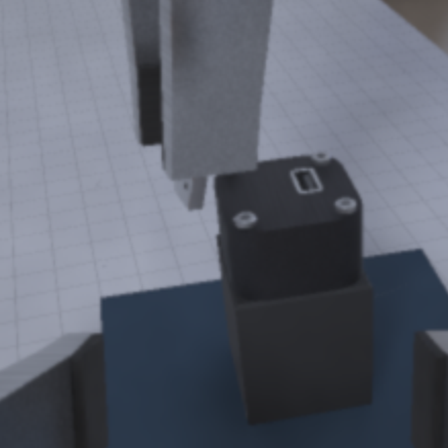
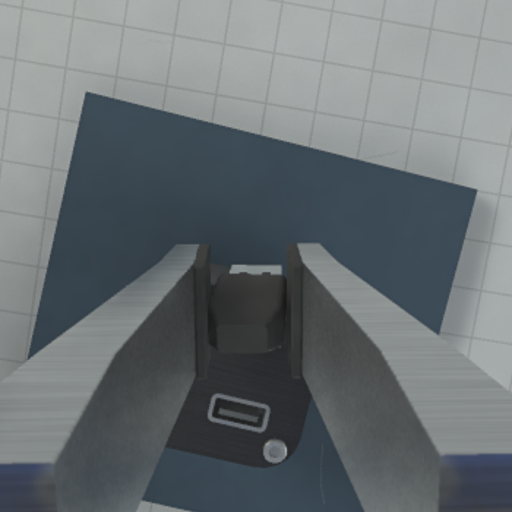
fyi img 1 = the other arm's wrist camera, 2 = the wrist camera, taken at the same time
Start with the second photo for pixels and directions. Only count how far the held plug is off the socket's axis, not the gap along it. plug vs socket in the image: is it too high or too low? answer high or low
high
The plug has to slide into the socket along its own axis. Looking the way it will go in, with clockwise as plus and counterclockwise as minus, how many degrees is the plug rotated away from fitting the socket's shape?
-14°
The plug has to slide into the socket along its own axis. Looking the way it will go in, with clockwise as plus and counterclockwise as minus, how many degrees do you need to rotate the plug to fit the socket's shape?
+14°
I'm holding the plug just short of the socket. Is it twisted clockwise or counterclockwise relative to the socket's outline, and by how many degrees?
Counterclockwise, 14 degrees.
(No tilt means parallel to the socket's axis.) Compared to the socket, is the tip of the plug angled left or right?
Right.
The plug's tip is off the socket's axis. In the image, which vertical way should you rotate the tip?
Down
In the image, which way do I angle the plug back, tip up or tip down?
Tip down
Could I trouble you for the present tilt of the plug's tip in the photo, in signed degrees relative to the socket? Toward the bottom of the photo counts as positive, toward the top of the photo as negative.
-15°
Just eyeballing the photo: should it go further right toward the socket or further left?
It should go further left.
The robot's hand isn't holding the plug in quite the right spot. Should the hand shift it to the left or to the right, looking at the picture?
It should shift it to the left.
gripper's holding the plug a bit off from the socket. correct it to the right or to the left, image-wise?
to the left
